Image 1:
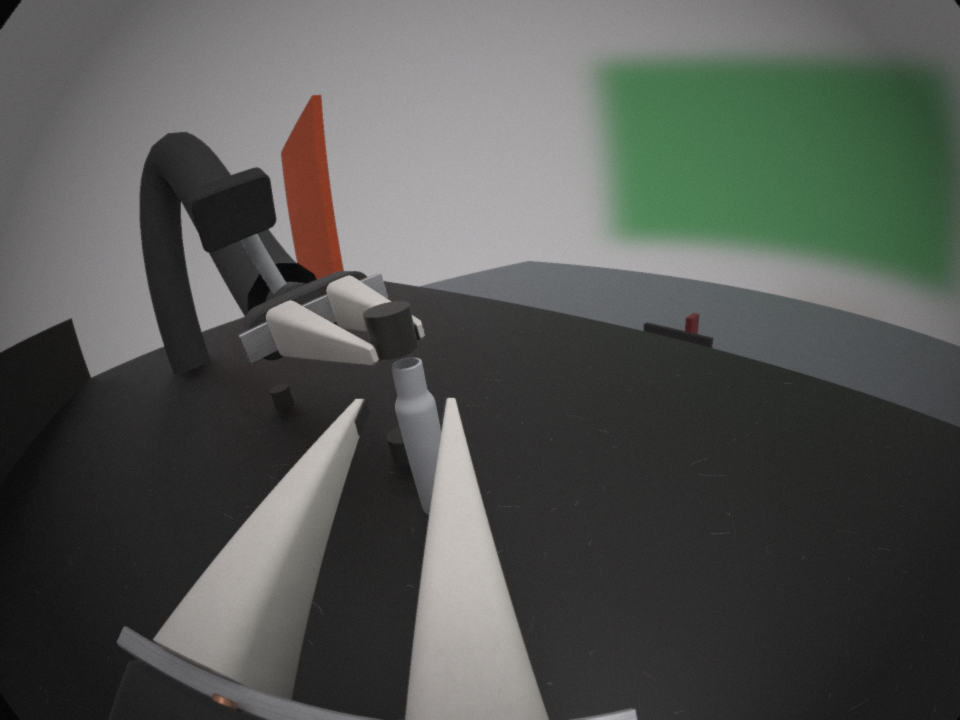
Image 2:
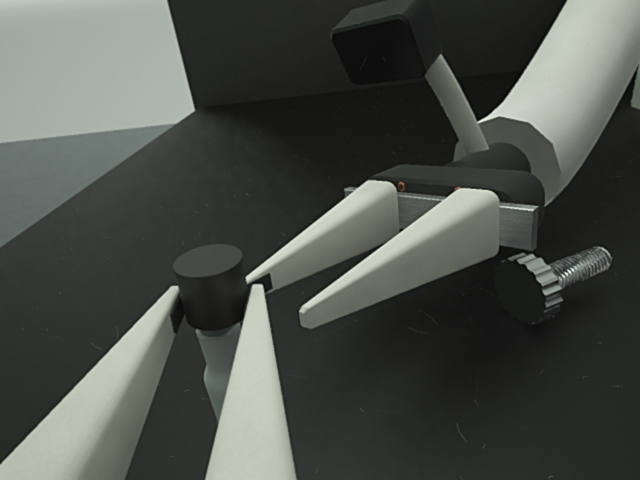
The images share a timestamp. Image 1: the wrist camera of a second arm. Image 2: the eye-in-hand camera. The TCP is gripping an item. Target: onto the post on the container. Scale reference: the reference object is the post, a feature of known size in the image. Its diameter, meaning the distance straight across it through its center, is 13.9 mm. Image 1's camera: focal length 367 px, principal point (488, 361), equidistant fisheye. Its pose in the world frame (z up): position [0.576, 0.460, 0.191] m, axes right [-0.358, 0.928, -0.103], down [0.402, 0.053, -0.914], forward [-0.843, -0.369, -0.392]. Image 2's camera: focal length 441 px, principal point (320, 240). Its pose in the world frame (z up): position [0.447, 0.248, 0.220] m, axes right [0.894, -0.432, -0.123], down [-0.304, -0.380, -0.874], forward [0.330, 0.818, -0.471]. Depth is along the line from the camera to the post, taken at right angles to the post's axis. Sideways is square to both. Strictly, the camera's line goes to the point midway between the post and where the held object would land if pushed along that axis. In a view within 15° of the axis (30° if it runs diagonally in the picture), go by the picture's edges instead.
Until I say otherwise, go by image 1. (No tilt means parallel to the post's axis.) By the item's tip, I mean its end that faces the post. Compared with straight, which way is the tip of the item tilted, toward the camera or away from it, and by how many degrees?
Away from the camera, 3°

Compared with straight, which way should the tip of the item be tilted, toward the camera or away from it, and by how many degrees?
Toward the camera, 3°

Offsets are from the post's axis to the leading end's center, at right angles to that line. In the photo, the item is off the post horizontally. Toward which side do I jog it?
The right side

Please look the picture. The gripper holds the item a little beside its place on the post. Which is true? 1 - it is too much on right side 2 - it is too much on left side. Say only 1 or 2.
2

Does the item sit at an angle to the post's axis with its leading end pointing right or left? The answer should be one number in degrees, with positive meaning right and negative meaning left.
2
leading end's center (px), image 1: (395, 349)
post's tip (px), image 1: (406, 363)
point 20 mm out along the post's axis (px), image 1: (397, 319)
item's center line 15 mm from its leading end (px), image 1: (388, 316)
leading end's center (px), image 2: (219, 311)
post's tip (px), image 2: (217, 325)
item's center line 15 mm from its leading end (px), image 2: (210, 270)
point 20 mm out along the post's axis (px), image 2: (202, 273)
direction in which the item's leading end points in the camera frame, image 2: [0.07, 0.90, 0.44]
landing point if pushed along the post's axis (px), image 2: (224, 329)
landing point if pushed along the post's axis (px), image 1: (398, 364)

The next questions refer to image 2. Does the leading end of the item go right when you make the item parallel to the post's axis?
yes
